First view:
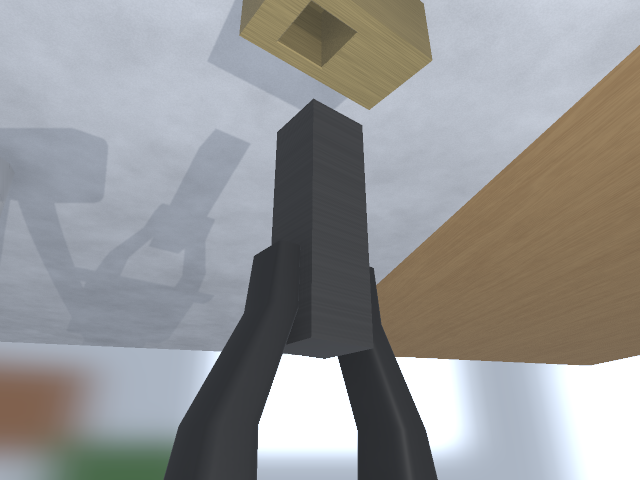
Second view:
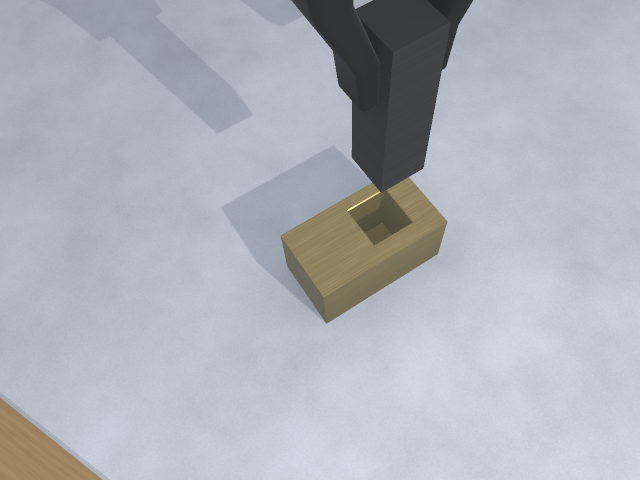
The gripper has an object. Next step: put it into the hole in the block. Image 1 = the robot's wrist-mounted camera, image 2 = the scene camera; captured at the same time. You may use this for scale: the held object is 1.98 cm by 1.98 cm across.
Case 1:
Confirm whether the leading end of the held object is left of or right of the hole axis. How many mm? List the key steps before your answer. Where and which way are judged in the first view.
Leading end at (319, 128), hole at (316, 37)
Gap along the axis ≈ 43.0 mm
Pushed straight in, it lands at (318, 35)
Its miss has a component of 1.9 px right
Scale that way ≈ 2.71 px/mm
Offset = 1.9 / 2.71 = 0.7 mm
Answer: 0.7 mm right

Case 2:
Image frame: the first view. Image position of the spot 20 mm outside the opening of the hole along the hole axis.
(317, 78)

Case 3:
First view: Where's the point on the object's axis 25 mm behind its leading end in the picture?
(319, 195)

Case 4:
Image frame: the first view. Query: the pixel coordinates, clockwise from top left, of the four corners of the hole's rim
(311, 1), (357, 33), (321, 68), (277, 41)

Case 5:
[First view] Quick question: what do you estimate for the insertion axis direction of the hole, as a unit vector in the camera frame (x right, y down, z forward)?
[0.00, -0.90, 0.43]

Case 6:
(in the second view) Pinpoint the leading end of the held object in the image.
(387, 162)

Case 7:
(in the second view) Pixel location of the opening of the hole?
(380, 216)

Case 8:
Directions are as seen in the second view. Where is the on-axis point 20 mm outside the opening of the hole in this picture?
(382, 192)

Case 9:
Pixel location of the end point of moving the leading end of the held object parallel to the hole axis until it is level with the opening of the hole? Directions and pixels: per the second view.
(381, 218)

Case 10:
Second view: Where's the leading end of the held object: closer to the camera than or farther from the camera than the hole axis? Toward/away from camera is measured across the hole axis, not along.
Closer
